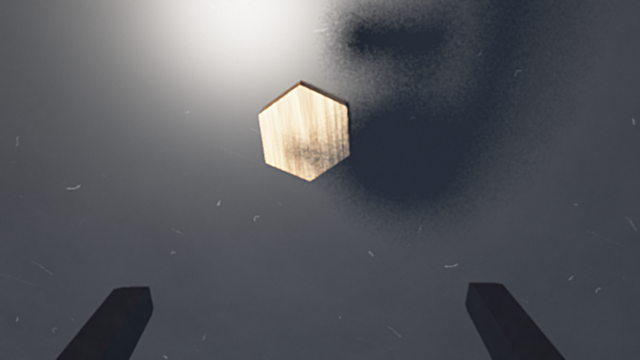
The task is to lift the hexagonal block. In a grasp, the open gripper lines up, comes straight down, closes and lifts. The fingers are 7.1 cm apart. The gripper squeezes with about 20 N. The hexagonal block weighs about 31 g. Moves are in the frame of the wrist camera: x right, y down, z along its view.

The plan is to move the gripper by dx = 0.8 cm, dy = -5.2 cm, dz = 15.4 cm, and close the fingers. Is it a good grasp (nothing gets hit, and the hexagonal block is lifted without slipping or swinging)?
No
